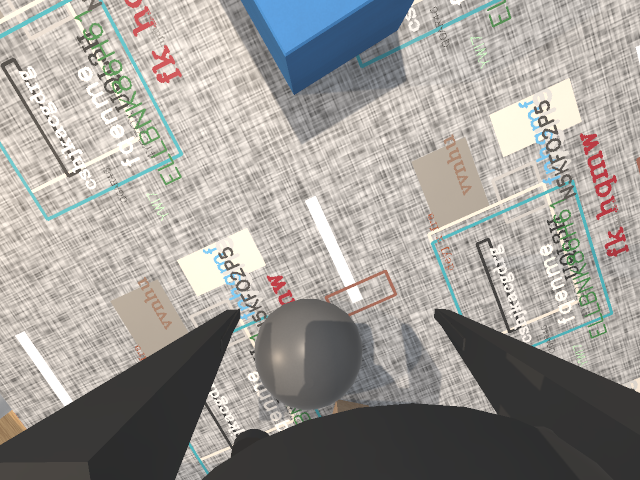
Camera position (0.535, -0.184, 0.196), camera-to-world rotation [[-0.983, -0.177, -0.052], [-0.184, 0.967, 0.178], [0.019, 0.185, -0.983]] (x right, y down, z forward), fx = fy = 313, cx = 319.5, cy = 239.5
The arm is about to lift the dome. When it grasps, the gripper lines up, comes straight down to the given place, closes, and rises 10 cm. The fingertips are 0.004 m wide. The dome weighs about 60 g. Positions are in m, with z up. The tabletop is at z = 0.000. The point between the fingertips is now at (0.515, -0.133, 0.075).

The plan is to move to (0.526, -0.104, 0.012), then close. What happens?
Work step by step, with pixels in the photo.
Open fingertips: (240, 311) and (368, 311)
Their height above the table: 0.012 m
Way in: clear.
The fingers overlap it by 0.007 m from their tips.
They only catch its edge, so the first finger pushes it aside.
Answer: A finger catches its edge, and pushes it aside.
